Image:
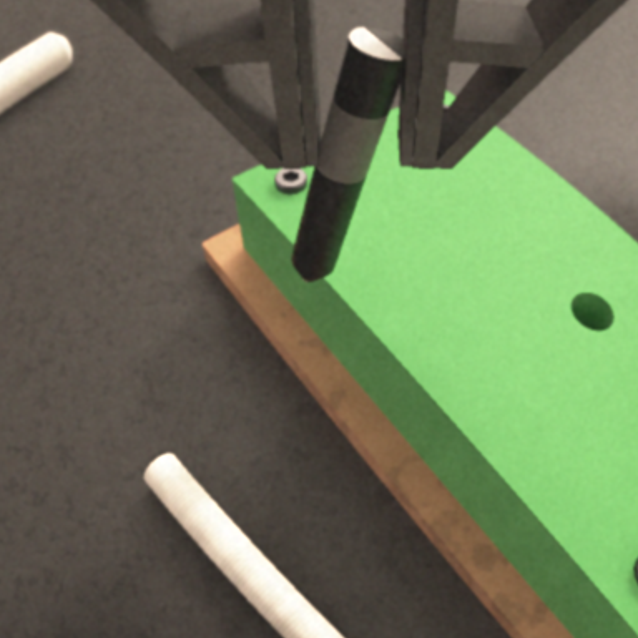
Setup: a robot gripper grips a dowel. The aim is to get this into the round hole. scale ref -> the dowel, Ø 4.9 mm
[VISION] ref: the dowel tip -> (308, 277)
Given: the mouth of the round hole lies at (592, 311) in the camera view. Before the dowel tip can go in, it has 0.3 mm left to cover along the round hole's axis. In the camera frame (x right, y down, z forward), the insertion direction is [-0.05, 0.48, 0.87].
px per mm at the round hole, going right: 8.3
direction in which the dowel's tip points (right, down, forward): [-0.24, 0.48, 0.84]
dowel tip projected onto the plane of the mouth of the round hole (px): (308, 279)
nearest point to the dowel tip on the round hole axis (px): (593, 309)

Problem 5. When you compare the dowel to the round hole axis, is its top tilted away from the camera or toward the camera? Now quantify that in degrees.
away, 4°

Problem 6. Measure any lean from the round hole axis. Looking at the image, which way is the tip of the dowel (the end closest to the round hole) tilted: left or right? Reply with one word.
left

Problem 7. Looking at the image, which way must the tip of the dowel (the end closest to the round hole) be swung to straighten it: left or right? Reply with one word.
right
